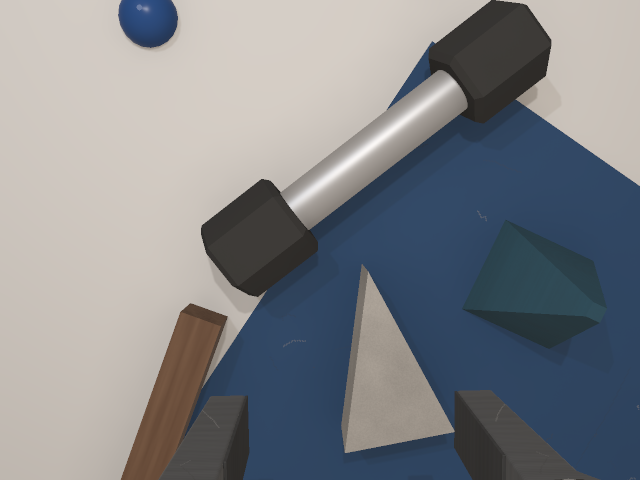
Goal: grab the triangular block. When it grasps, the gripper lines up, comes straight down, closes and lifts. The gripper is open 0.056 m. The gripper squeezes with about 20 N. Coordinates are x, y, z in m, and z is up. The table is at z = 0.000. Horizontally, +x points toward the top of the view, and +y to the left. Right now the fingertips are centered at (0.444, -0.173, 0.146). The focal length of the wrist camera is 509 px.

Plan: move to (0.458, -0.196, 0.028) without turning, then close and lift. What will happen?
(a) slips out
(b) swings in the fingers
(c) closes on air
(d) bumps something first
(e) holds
e

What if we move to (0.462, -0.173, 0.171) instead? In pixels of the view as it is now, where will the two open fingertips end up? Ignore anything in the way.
(233, 397) and (487, 392)

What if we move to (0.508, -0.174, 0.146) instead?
(247, 186) and (460, 183)

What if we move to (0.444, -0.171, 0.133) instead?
(245, 404) and (432, 400)
